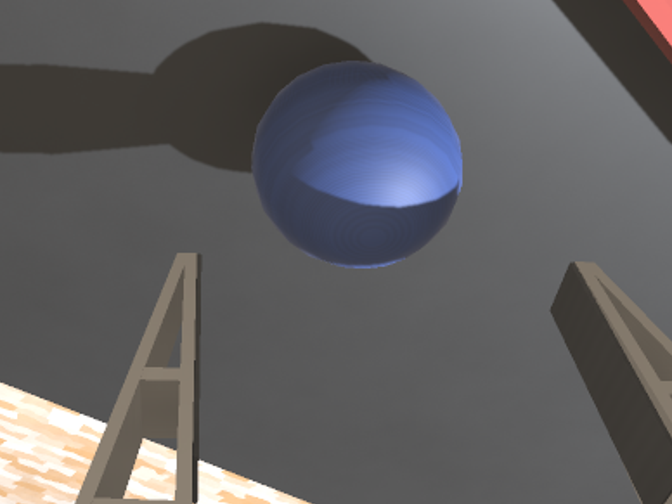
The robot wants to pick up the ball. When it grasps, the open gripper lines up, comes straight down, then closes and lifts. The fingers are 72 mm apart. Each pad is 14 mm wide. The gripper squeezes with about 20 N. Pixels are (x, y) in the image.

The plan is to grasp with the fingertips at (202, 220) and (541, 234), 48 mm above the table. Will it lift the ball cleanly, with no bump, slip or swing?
Yes.
